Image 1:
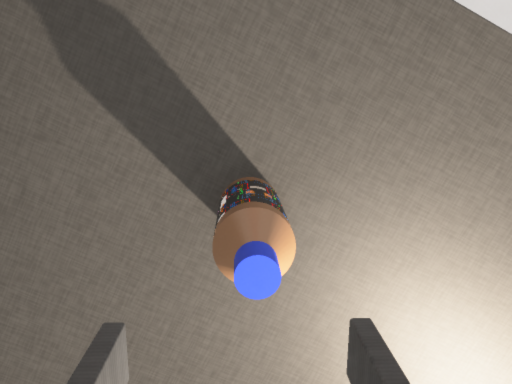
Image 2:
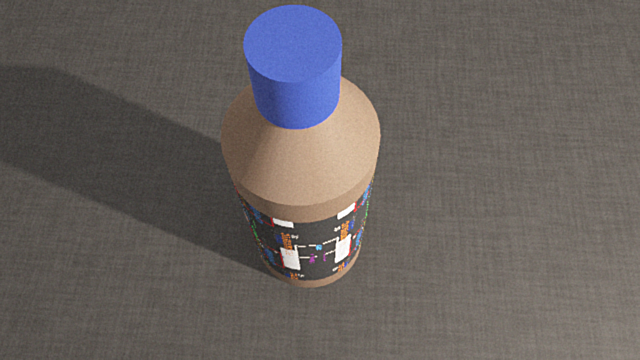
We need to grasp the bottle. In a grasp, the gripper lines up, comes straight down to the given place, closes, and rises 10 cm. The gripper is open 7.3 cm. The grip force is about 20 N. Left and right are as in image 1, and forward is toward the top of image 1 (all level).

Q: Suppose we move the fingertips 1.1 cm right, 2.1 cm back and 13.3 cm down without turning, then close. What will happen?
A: It's held firmly, and lifts cleanly.
